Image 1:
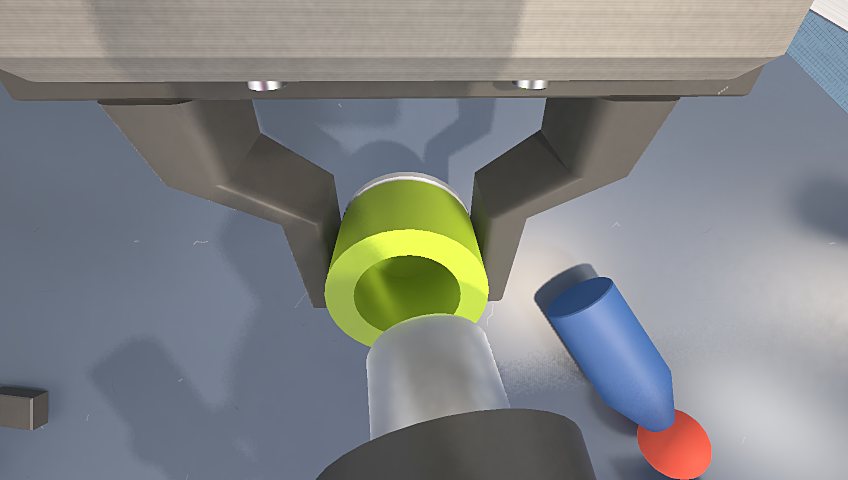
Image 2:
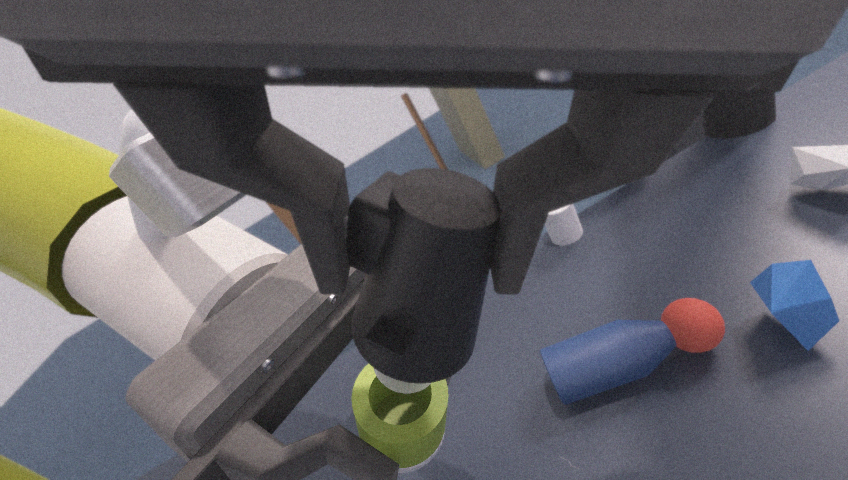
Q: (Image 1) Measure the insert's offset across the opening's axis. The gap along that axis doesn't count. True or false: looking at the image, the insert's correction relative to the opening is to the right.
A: False
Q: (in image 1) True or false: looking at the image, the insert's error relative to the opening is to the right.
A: True
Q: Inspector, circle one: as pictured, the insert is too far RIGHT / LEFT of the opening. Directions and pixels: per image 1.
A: Right
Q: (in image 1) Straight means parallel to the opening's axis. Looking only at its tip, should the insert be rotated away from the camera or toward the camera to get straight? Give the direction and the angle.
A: Away from the camera, 7°
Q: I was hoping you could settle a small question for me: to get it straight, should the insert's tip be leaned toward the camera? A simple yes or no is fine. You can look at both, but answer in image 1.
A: No
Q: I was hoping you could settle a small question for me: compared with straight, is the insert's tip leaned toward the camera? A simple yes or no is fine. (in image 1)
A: Yes
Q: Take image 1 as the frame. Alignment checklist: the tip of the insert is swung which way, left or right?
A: left
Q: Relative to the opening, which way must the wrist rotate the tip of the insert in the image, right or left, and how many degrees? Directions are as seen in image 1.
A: Right, 7 degrees
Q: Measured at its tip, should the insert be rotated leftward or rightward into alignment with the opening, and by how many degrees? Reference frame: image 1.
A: Rightward, 7°
